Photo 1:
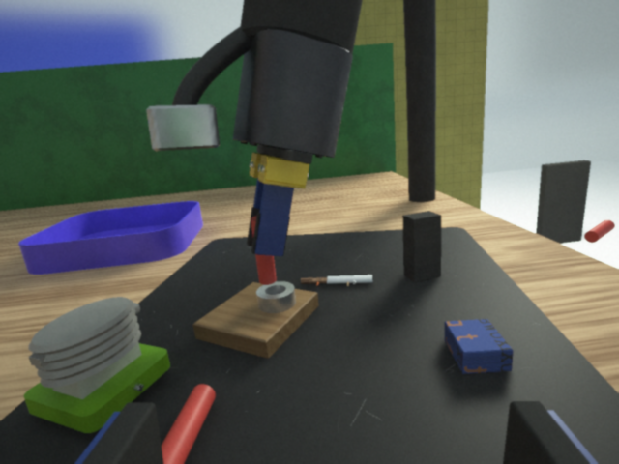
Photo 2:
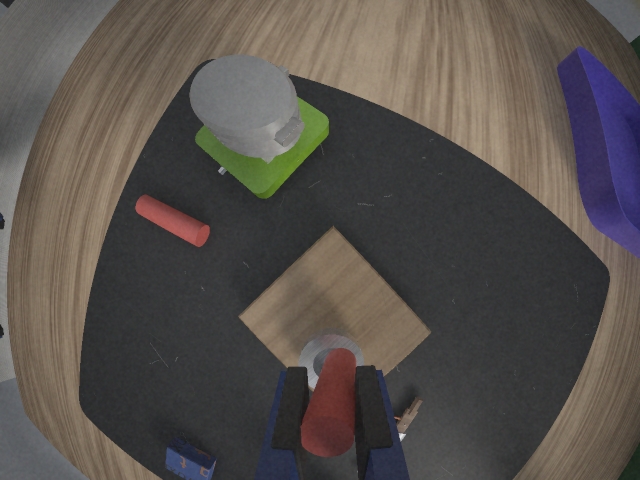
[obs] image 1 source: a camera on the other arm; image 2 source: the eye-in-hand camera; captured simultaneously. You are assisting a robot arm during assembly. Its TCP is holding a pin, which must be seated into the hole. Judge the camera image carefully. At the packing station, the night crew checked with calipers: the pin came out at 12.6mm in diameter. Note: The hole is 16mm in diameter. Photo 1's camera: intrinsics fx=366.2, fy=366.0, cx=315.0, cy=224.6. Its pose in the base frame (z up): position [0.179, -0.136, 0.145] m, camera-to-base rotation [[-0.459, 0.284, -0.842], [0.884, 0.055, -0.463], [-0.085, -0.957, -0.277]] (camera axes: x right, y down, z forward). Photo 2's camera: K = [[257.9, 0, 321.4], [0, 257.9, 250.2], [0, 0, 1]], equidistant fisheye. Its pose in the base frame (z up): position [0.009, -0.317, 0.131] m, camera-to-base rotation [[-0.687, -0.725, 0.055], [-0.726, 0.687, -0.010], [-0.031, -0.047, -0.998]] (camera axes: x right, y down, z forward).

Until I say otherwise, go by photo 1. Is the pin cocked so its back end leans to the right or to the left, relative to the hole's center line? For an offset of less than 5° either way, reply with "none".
none
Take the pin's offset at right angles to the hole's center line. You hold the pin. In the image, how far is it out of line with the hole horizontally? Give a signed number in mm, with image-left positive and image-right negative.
+4.7 mm
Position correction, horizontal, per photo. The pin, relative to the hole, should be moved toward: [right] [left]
Right
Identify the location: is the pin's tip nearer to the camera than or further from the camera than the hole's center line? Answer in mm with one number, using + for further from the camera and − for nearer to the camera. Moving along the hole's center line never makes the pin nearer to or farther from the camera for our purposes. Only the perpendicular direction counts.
+3.0
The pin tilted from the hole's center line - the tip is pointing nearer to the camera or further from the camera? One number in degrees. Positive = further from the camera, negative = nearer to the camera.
+6.0
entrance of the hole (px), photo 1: [275, 289]
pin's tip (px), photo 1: [267, 280]
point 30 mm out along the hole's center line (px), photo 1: [270, 252]
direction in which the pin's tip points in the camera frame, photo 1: [0.06, 0.93, 0.37]
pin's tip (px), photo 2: [340, 362]
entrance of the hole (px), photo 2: [331, 365]
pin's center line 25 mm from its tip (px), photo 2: [335, 390]
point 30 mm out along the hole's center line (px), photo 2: [331, 399]
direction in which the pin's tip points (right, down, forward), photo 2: [0.13, 0.06, 0.99]
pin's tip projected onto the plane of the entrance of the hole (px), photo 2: [340, 356]
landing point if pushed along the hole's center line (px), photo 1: [268, 289]
